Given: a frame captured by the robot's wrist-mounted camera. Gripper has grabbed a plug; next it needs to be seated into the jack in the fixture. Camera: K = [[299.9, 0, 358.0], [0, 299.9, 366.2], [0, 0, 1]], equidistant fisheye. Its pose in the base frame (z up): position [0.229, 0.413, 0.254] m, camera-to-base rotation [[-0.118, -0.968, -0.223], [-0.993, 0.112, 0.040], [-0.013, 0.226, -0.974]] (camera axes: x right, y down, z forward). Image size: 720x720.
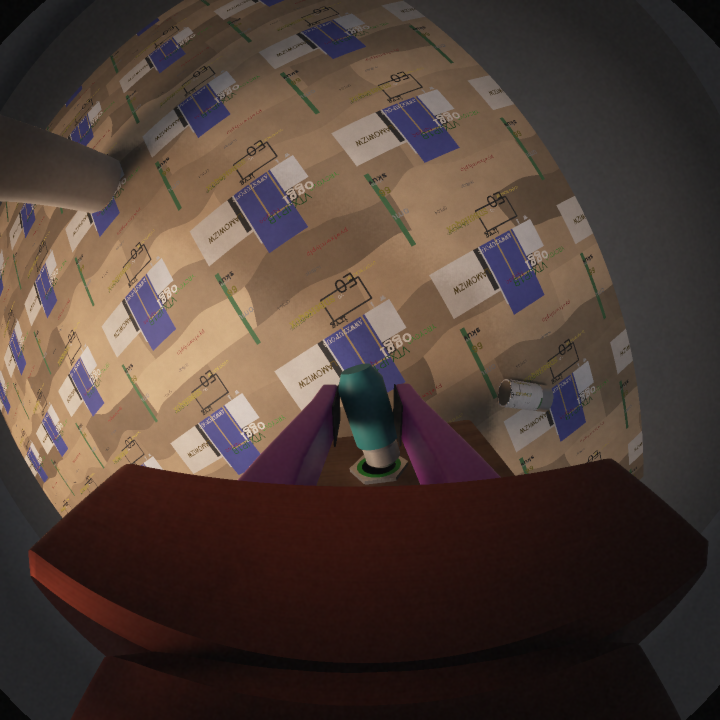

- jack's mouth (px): (378, 465)
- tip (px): (384, 460)
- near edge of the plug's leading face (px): (385, 467)
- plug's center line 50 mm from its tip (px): (356, 371)
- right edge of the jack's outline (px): (395, 462)
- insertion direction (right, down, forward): [0.14, 0.97, 0.22]
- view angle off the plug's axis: 59°
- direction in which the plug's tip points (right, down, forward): [0.29, 0.93, 0.22]
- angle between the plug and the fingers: 90°
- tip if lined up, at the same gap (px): (378, 459)
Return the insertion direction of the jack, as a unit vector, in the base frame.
[-1.00, -0.02, 0.00]
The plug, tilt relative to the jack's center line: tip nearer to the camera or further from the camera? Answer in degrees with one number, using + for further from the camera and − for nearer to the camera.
0
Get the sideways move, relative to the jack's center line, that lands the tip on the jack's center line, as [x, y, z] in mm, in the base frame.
[-0.1, 3.3, -2.0]
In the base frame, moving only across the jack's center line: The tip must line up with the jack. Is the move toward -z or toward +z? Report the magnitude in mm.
-z, 2.0 mm
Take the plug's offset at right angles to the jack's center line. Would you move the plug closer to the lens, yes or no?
No
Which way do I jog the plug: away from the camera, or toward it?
away
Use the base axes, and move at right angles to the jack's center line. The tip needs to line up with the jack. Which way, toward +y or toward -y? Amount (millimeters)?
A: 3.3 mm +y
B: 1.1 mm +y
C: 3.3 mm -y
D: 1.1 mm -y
A
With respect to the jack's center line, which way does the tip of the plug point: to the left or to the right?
right
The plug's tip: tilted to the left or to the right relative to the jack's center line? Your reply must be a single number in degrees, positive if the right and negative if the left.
+9
